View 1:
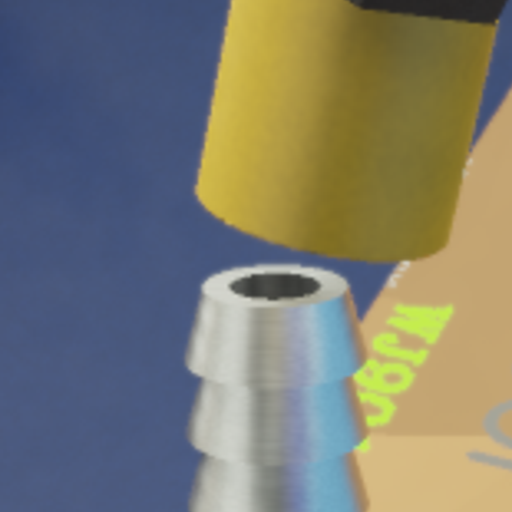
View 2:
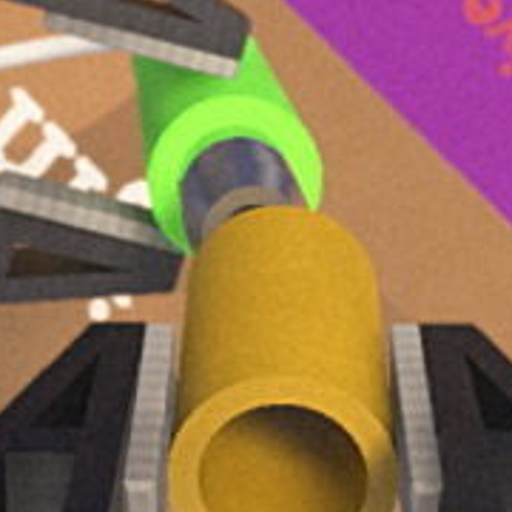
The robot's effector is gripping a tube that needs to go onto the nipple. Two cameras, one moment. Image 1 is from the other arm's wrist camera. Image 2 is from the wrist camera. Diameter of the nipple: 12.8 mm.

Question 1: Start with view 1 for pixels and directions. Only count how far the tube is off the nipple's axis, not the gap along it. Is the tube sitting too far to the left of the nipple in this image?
No
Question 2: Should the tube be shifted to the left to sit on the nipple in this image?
Yes
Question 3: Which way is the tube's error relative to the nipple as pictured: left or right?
Right
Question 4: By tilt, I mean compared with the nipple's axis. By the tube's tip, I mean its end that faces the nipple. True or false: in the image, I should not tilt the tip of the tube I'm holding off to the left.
True
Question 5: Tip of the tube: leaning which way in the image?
Left
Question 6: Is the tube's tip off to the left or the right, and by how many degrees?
The left, 12°
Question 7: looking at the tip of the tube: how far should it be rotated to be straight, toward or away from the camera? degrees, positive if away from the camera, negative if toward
-3°
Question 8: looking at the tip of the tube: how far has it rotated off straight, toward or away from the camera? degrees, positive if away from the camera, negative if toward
+3°
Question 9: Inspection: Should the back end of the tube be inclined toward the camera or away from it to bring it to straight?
The back end should be inclined 3° away from the camera.
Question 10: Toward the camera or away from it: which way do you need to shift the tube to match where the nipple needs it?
Toward
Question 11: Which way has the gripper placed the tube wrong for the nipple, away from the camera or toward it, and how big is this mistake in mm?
Away from the camera, 4 mm.
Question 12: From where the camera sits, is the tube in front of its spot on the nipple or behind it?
behind
